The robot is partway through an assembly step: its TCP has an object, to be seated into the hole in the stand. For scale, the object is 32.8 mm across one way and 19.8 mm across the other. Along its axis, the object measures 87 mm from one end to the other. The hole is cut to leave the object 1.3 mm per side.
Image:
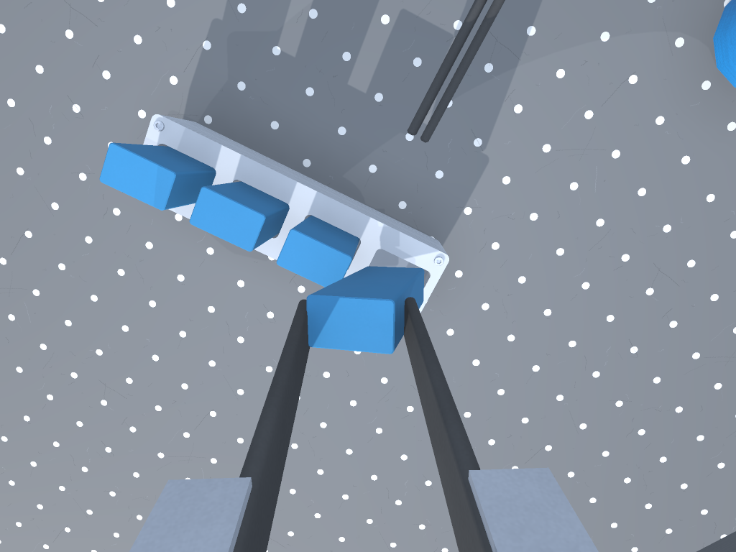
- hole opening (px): (396, 276)
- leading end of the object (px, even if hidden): (394, 284)
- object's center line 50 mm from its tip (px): (373, 303)
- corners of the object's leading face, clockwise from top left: (366, 266), (423, 268), (422, 303), (366, 299)
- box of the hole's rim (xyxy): [361, 247, 432, 305]
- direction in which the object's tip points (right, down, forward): [0.25, -0.14, 0.96]
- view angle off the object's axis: 14°
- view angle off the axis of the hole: 15°
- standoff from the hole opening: 16 mm
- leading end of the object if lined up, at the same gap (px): (397, 284)
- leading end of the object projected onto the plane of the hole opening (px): (394, 276)
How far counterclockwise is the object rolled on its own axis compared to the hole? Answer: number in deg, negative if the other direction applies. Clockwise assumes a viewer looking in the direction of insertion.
26
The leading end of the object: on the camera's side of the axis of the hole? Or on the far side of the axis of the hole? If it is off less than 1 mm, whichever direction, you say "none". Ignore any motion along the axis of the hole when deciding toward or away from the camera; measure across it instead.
none
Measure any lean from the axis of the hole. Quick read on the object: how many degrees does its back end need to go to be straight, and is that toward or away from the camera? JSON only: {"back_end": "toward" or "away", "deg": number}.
{"back_end": "away", "deg": 7}
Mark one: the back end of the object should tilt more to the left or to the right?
right
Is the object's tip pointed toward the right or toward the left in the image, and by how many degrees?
Toward the right, 11°
